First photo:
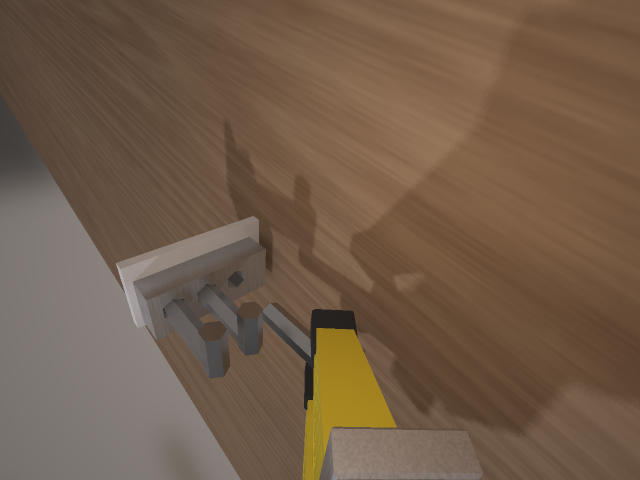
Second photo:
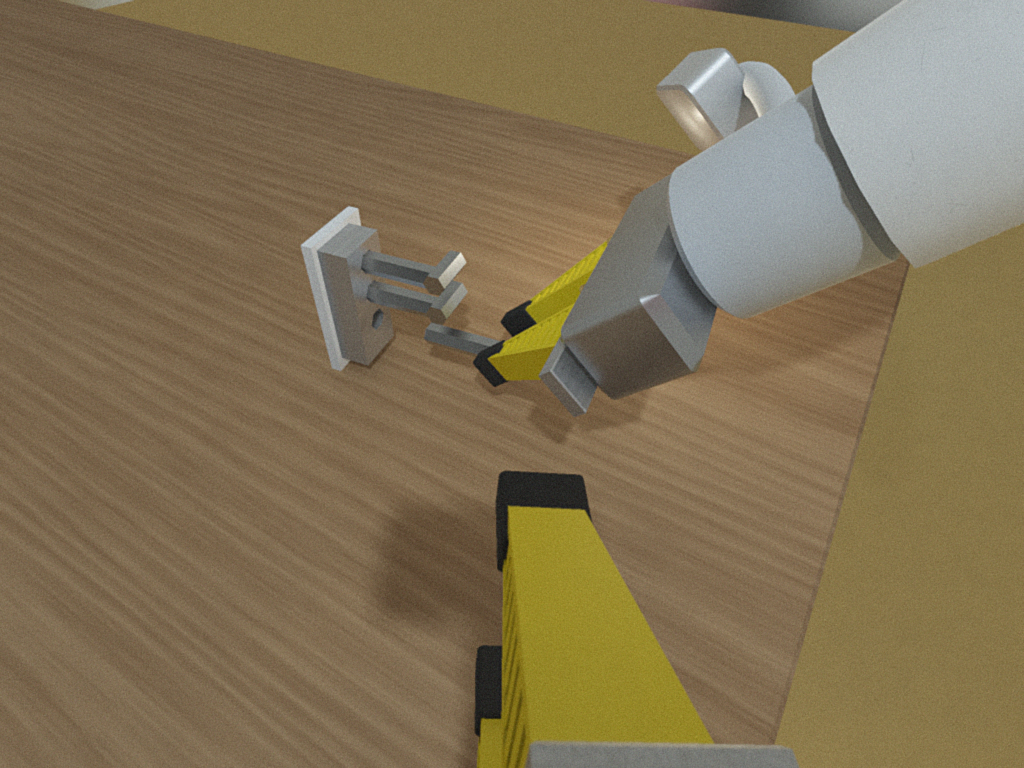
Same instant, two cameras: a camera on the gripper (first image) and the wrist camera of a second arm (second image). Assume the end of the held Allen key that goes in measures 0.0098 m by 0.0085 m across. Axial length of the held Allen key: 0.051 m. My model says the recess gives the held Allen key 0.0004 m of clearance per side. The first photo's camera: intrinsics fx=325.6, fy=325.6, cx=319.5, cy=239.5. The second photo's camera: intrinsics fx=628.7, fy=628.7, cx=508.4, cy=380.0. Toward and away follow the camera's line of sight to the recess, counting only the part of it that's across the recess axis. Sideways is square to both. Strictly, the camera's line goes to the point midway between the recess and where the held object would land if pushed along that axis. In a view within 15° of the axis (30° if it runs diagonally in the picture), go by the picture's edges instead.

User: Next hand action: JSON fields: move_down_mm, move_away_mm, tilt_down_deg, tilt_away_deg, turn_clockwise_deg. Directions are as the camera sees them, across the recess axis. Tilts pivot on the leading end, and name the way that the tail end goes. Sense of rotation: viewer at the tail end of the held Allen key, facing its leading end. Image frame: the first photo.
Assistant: {"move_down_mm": -0.3, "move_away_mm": 0.1, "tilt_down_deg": 0, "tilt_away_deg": 0, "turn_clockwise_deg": 0}
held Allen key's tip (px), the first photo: (268, 310)
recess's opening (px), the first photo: (236, 279)
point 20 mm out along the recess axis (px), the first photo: (260, 301)
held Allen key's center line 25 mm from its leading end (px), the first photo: (306, 345)
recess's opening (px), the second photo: (377, 319)
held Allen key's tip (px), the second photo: (428, 332)
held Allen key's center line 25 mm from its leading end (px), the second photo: (479, 346)
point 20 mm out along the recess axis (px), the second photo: (416, 329)
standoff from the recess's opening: 26.3 mm
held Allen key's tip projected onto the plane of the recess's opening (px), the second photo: (377, 318)
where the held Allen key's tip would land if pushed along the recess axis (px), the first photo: (235, 279)
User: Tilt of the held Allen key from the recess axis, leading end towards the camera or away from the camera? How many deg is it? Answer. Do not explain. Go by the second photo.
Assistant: 0°
